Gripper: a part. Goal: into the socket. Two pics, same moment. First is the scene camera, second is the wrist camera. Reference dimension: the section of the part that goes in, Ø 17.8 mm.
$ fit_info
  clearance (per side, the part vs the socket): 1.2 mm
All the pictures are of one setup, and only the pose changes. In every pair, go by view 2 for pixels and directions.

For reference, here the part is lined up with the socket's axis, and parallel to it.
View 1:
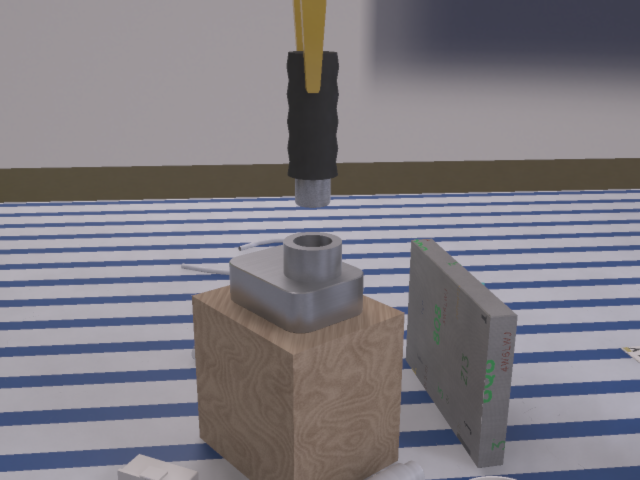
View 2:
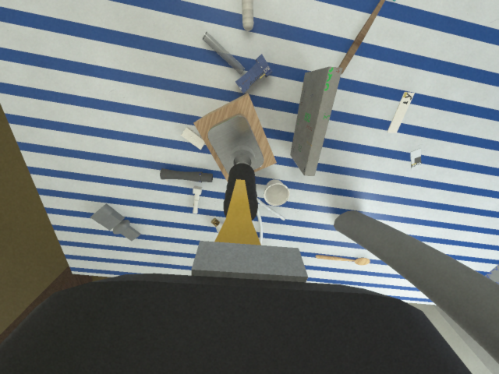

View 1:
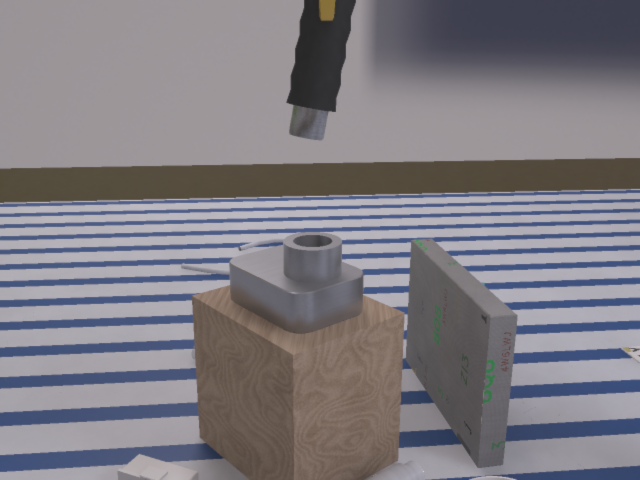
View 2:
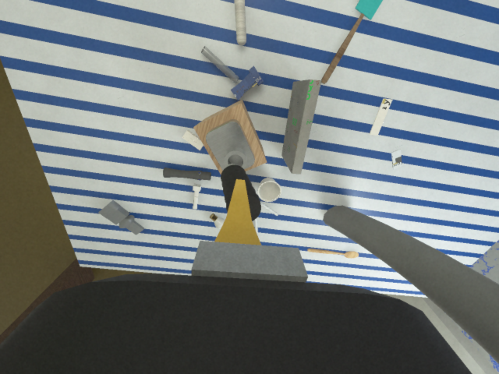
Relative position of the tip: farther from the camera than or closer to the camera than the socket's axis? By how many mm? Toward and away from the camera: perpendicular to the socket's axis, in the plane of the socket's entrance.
Closer, 8 mm
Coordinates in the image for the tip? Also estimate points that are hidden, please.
(231, 171)
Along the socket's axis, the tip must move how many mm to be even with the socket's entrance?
52 mm

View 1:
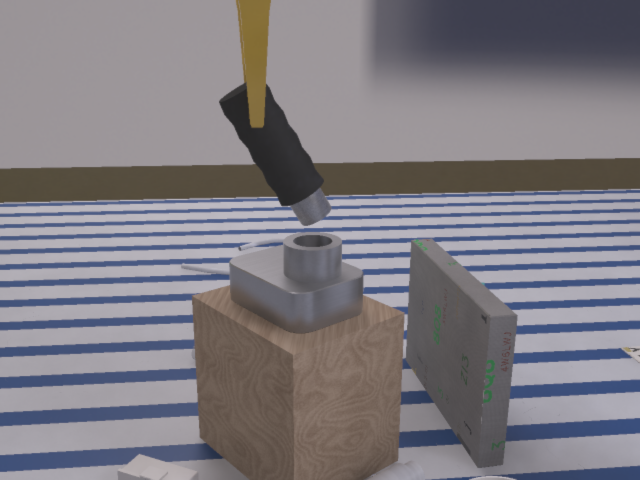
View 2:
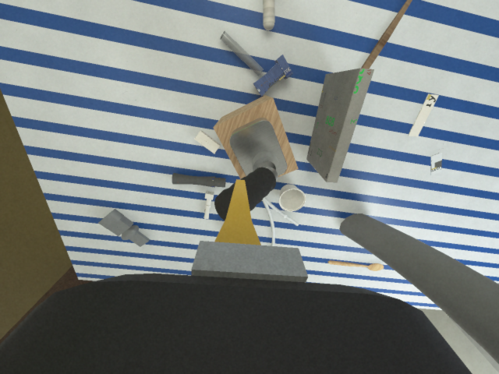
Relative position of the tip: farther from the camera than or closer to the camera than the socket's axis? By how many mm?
Farther, 1 mm
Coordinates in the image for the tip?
(269, 175)
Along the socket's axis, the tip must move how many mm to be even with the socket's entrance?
13 mm
